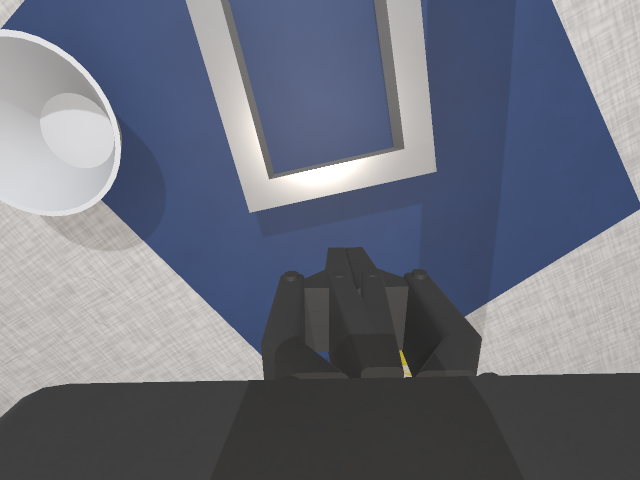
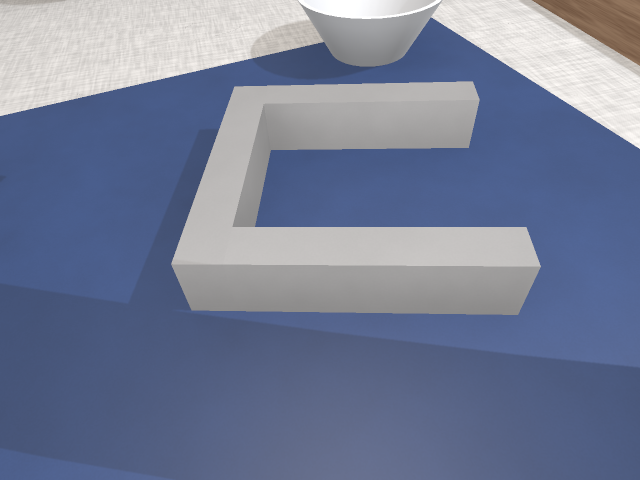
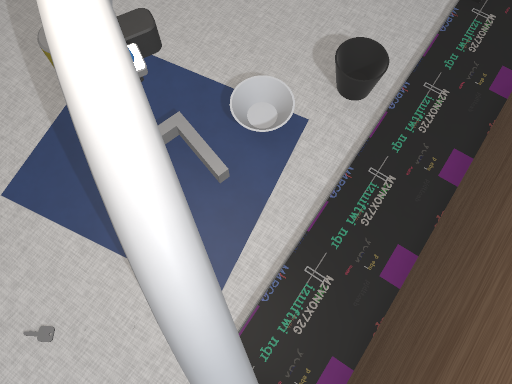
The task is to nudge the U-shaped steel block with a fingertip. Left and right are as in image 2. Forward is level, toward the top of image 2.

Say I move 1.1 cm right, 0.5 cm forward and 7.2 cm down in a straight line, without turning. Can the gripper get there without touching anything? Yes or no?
Yes
